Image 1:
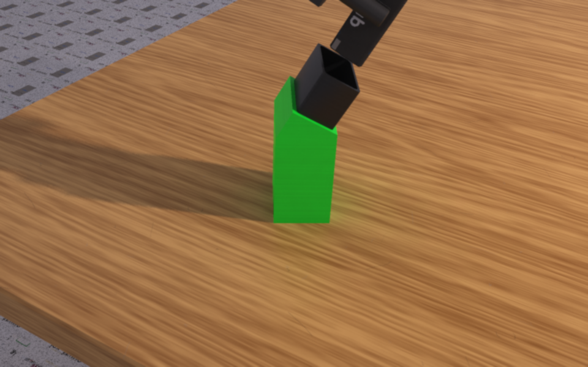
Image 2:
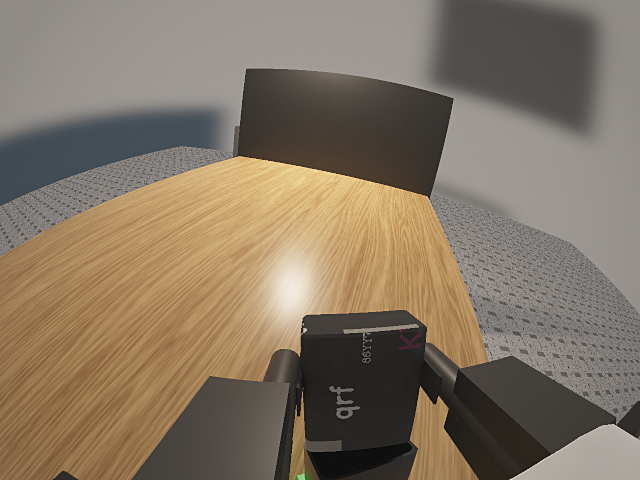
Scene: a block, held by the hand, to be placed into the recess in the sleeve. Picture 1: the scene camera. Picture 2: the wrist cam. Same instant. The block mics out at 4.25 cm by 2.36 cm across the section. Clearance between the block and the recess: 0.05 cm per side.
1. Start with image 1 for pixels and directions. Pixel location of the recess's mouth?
(338, 66)
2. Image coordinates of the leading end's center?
(348, 49)
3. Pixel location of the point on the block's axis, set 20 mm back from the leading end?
(366, 23)
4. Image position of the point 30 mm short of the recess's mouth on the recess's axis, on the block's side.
(364, 28)
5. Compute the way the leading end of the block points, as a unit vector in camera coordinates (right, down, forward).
[-0.51, 0.72, 0.46]
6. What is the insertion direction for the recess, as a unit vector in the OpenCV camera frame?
[-0.51, 0.71, 0.48]
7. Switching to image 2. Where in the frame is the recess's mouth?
(360, 448)
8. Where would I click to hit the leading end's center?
(356, 432)
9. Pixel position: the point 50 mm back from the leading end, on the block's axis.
(361, 330)
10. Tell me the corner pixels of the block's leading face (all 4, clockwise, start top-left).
(308, 419), (395, 412), (408, 442), (308, 451)
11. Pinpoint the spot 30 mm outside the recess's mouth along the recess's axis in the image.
(366, 400)
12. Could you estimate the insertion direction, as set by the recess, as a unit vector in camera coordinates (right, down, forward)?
[0.00, 1.00, 0.00]
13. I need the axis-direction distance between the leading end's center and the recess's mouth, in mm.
12.1 mm
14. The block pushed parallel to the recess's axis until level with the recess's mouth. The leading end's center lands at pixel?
(354, 450)
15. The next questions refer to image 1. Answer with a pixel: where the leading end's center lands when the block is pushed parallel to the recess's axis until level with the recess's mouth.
(338, 65)
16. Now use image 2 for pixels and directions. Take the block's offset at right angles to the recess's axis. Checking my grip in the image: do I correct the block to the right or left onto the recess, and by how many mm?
Right, 2.9 mm
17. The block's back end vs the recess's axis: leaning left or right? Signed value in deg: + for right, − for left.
-1.2
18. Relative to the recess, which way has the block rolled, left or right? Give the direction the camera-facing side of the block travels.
left
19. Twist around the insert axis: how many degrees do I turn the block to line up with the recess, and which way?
17.1°, counterclockwise
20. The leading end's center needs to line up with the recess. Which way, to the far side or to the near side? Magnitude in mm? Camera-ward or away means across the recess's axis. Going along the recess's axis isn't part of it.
far side, 1.2 mm
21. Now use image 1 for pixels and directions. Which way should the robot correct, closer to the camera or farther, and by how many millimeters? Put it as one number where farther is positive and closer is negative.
-3.1 mm
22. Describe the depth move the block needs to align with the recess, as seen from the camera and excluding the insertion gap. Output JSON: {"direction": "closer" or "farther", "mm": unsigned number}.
{"direction": "closer", "mm": 3.1}
